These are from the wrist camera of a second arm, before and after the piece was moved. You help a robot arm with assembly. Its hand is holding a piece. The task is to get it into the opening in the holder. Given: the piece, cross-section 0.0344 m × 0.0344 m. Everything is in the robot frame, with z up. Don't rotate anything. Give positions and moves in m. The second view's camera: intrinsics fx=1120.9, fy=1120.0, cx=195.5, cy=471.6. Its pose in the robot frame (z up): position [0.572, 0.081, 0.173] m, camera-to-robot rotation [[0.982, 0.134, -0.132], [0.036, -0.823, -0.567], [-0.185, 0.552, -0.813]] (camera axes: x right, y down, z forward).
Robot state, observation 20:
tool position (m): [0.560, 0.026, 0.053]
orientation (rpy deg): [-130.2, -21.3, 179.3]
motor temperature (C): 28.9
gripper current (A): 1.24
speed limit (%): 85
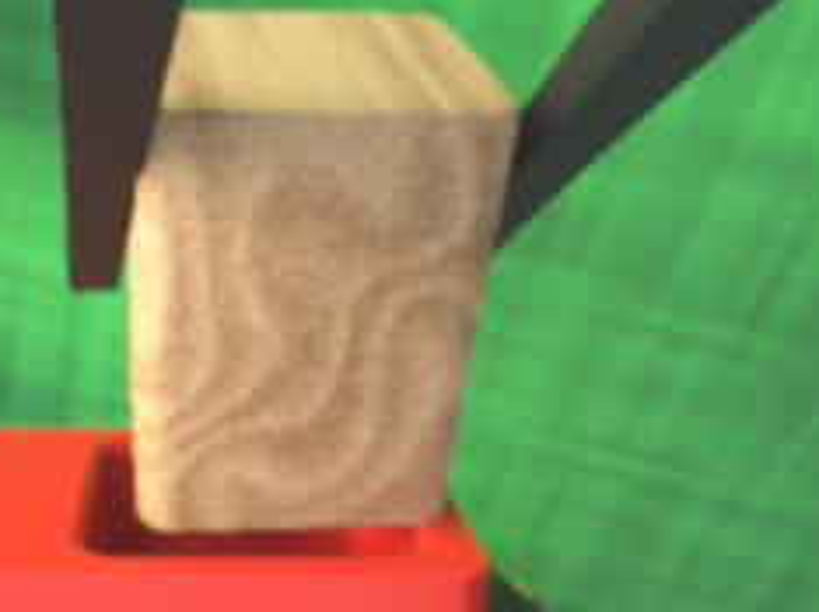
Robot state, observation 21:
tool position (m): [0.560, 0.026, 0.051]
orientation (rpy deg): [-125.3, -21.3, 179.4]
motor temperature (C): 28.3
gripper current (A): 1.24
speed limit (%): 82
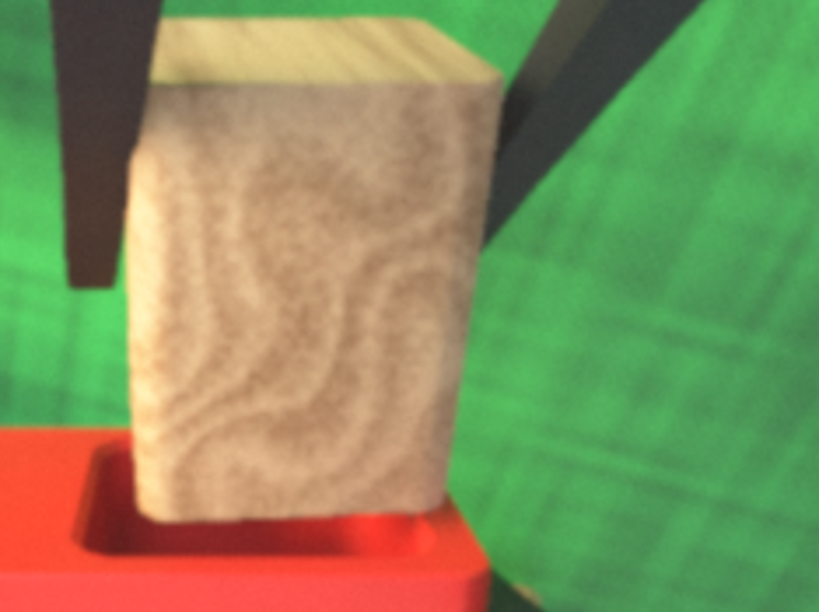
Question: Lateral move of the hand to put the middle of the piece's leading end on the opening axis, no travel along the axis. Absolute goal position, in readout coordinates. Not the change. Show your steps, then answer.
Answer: Now at [0.560, 0.026, 0.051]
Move by [-0.003, 0.000, 0.003]
x: 0.560 - 0.003 = 0.557
y: 0.026 + 0.000 = 0.026
z: 0.051 + 0.003 = 0.054
Answer: [0.557, 0.026, 0.054]
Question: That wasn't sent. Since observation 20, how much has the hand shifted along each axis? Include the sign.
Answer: [0.000, 0.000, -0.002]
